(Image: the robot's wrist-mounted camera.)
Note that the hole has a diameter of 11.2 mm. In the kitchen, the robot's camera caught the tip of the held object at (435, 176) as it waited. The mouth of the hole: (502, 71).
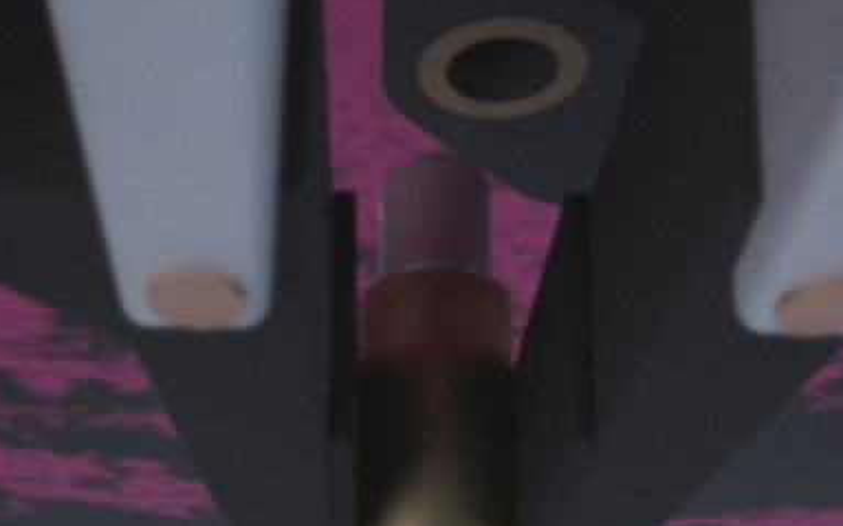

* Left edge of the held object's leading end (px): (397, 177)
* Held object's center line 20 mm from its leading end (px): (434, 364)
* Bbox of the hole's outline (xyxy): [445, 36, 559, 103]
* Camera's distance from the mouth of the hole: 12.7 cm
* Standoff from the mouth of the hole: 10 mm
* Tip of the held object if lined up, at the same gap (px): (501, 171)
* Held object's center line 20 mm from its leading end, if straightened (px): (432, 372)
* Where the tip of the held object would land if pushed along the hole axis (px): (436, 77)
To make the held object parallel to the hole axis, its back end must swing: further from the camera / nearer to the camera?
Further
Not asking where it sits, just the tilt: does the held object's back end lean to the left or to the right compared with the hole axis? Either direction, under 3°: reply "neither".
neither
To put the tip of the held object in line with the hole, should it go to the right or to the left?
Right
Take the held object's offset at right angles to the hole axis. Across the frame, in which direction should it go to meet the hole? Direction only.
right
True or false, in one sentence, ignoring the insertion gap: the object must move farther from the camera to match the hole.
False, it must not move farther from the camera.
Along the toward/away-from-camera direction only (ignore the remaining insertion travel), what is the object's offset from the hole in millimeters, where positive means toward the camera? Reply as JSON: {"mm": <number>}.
{"mm": -1}
